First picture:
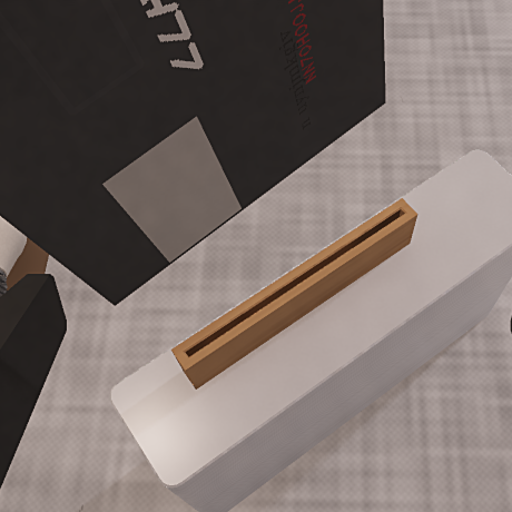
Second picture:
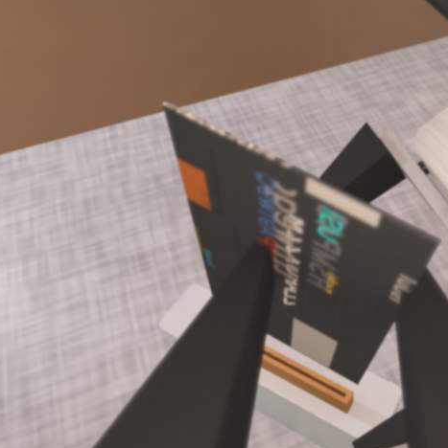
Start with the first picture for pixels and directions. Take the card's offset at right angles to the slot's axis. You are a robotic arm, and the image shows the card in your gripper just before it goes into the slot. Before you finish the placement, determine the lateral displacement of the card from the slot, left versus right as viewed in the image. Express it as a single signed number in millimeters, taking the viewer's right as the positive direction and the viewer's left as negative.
-7.0 mm
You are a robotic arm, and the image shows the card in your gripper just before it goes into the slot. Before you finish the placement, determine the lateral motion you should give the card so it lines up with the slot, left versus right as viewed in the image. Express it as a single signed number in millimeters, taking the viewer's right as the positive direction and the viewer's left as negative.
+7.0 mm
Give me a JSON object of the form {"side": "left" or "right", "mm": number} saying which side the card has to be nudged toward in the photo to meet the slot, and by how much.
{"side": "right", "mm": 7.0}
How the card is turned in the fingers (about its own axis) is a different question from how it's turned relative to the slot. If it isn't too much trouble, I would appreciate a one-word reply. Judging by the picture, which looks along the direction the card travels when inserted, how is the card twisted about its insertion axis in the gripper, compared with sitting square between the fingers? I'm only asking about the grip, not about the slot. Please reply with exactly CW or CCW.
CW
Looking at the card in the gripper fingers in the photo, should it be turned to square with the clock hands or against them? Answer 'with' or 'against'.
against
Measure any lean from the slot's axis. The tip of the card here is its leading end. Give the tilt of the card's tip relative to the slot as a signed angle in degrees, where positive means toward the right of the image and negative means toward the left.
+7°
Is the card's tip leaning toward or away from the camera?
It's leaning away from the camera.
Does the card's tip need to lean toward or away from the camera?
It needs to lean toward the camera.
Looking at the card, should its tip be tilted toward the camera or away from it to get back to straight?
toward
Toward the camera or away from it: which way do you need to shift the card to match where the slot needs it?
Away
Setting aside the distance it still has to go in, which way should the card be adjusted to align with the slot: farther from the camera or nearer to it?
Farther
